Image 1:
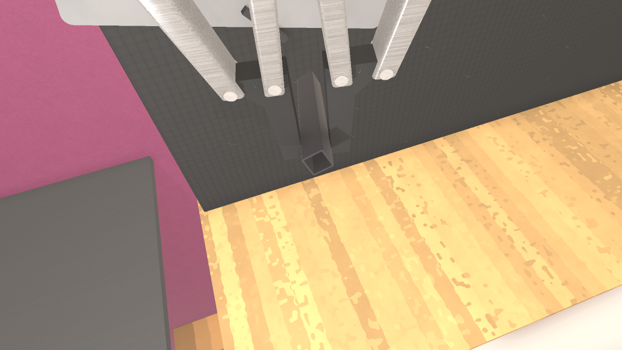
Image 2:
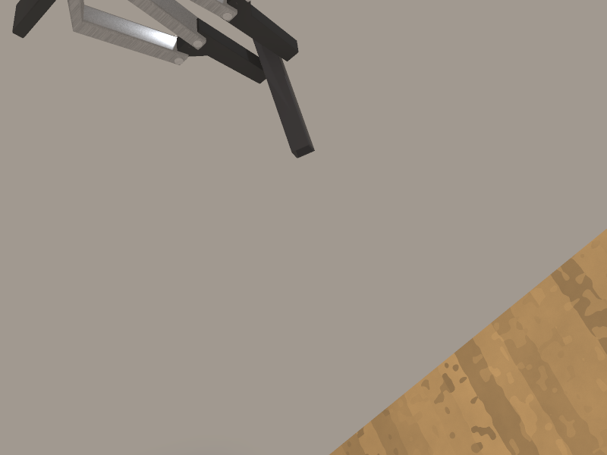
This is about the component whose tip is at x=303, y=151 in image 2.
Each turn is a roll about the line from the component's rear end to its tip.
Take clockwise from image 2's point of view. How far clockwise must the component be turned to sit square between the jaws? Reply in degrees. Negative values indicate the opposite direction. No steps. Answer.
-23.7
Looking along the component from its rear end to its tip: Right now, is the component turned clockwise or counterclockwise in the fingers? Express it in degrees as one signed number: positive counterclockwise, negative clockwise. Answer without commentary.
23.7
